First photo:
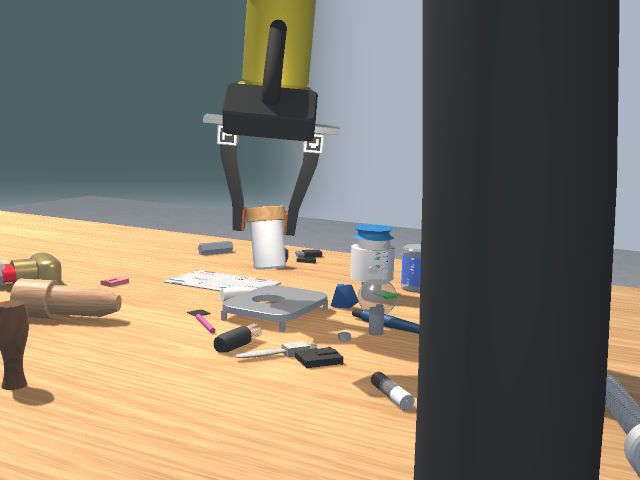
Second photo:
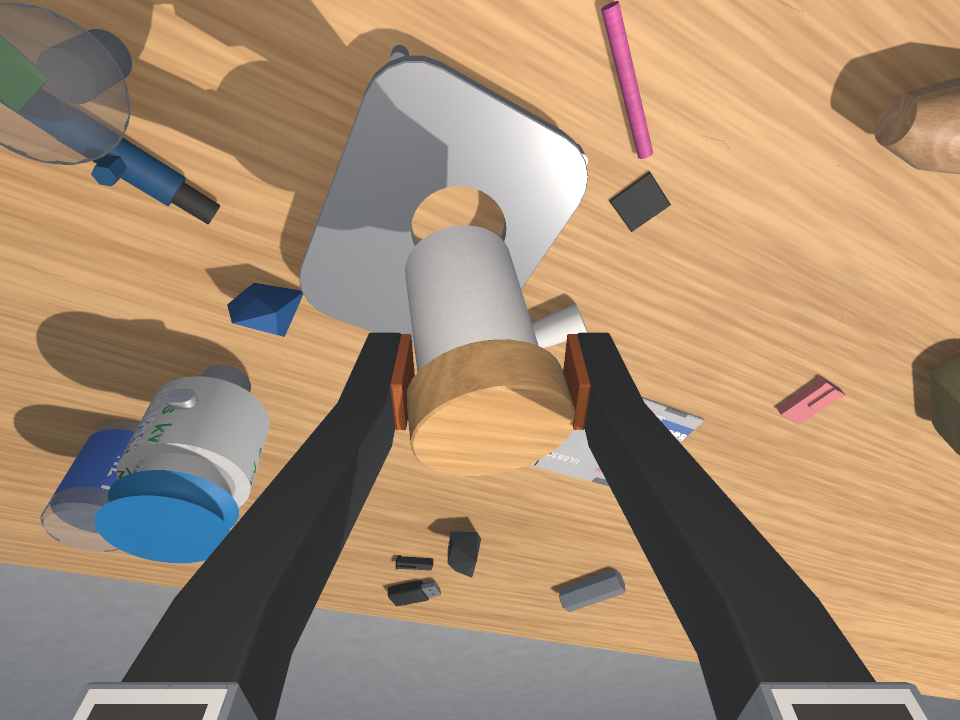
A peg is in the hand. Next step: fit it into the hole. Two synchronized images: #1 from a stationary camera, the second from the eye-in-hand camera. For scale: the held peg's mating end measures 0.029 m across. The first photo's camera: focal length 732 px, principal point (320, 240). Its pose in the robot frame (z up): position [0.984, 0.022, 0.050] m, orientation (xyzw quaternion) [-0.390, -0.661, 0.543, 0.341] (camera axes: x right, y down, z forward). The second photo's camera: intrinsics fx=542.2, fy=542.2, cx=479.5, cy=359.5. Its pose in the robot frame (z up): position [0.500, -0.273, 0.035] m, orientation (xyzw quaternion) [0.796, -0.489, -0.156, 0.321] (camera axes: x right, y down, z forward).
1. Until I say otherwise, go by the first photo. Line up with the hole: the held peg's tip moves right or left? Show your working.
Tip at (270, 268), hole at (268, 298)
Gap along the axis ≈ 30.2 mm
Pushed straight in, it lands at (269, 300)
Its miss has a component of 1.0 px right
Scale that way ≈ 1.1 px/mm
Offset = 1.0 / 1.1 = 0.9 mm
Answer: Left

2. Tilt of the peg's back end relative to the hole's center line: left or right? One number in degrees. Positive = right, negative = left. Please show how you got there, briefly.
Tip at (270, 268)
50 mm back along its center line: (265, 212)
If it were straight, that would be at (270, 213)
The difference has a component of 5.4 px left
At about 1.12 px/mm, that's 5.4 / 1.12 = 4.8 mm
Its back end leans asin(4.8 / 50) = 6° that way, so its tip points right
Answer: -6

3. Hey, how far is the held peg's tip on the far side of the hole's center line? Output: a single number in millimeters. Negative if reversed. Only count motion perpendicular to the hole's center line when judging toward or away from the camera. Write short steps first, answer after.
The first photo: tip at (270, 268), hole at (268, 298)
The second photo: tip at (457, 264), hole at (458, 231)
Let g be the gap along the axis, d the offset away from the first photo's camera, and s the offset to the right in the first photo
s ≈ 0.9 mm
In the first photo it looks 27.5 mm out along the axis: 0.97 g + 0.26 d = 27.5
In the second photo it looks 8.6 mm out along the axis: 0.48 g + 0.88 d + 0.01 s = 8.6
Solving: g = 30.1 mm, d = -6.7 mm
Answer: -6.7

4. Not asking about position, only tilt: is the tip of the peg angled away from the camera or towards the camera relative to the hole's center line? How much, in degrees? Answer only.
Towards, 10°
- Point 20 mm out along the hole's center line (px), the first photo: (268, 277)
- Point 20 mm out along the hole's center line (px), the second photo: (461, 264)
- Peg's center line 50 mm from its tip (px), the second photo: (490, 417)
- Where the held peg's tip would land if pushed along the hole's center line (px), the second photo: (454, 213)

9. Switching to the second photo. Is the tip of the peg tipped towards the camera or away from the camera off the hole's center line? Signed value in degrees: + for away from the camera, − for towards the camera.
-10
